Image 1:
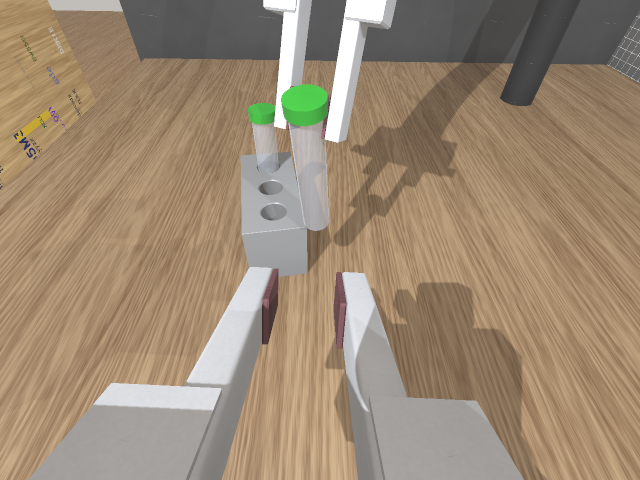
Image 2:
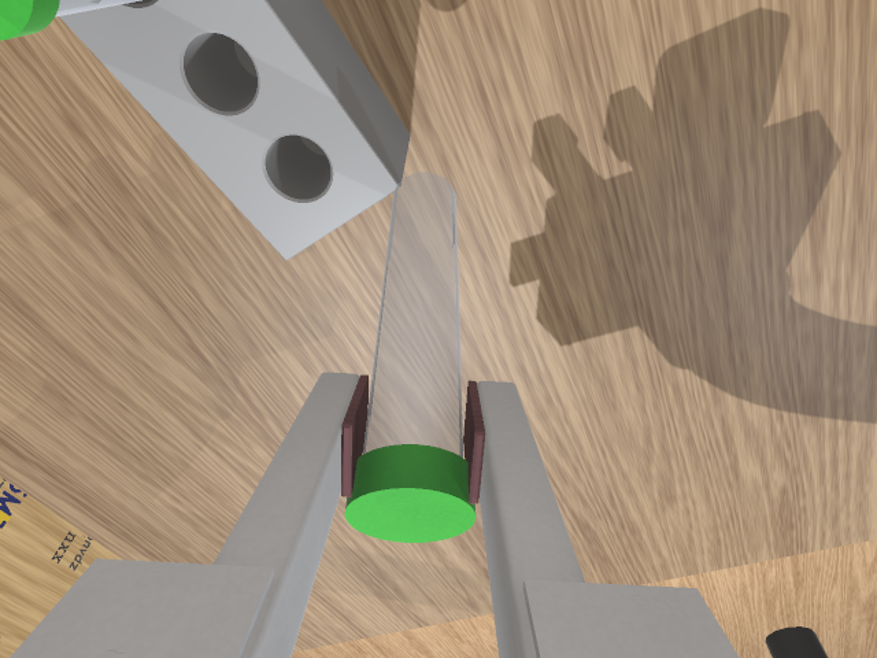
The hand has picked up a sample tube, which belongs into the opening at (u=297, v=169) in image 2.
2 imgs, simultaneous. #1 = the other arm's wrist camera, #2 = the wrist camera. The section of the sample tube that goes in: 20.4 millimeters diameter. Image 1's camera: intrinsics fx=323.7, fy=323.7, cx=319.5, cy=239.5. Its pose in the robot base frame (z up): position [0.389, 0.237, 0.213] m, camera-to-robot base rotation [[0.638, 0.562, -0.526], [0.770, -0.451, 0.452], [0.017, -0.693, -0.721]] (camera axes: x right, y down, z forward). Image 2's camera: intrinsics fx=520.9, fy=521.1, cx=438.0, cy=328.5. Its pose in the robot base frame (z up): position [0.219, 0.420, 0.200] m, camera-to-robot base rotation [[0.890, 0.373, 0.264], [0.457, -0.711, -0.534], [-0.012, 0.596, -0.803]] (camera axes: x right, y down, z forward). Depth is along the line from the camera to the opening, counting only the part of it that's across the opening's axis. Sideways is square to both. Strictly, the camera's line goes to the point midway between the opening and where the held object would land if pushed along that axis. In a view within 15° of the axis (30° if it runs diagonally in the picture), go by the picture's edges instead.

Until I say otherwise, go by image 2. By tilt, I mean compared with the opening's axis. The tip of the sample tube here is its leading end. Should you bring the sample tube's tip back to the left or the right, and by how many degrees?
The right, 4°
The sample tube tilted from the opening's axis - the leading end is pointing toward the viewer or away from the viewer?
Toward
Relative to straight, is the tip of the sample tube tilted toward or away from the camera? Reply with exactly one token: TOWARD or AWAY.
TOWARD
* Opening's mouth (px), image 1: (273, 211)
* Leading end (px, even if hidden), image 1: (316, 221)
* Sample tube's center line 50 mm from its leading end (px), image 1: (311, 175)
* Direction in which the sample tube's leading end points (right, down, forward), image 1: [0.05, 0.56, 0.83]
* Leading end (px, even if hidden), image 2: (424, 198)
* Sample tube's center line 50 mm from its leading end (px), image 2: (419, 306)
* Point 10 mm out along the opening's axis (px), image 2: (290, 180)
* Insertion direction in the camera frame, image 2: [0.01, -0.60, 0.80]
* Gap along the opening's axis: 10 mm
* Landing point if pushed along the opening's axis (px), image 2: (425, 187)
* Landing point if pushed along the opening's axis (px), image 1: (316, 229)
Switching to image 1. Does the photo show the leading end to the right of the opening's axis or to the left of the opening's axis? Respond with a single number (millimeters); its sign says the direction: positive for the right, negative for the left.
35
